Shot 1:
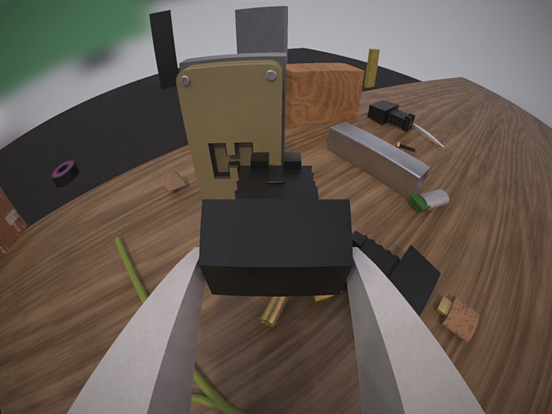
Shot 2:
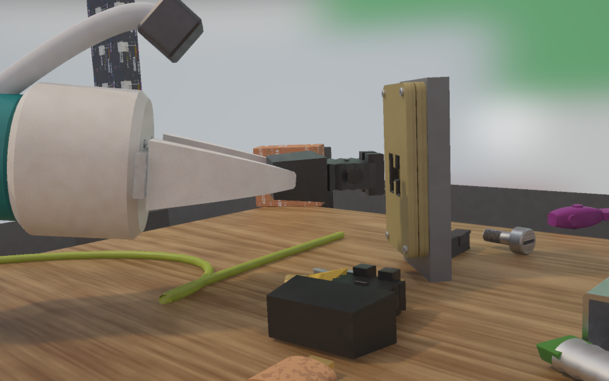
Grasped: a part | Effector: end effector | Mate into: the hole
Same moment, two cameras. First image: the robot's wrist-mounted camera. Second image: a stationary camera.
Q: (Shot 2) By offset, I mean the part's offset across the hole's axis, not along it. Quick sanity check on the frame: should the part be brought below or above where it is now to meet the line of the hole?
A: Below

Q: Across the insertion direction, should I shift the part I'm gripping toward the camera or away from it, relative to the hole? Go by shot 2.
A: I should shift it away from the camera.
